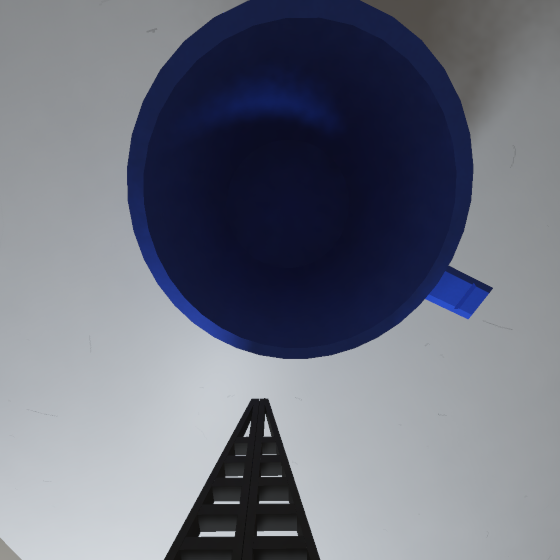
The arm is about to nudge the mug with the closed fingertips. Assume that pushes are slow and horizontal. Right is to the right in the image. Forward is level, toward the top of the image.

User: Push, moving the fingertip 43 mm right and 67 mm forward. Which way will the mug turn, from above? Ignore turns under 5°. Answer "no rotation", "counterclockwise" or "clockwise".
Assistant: counterclockwise

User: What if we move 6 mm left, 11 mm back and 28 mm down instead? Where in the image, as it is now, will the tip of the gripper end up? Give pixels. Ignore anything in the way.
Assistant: (254, 376)

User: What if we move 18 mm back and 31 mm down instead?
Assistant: (264, 382)
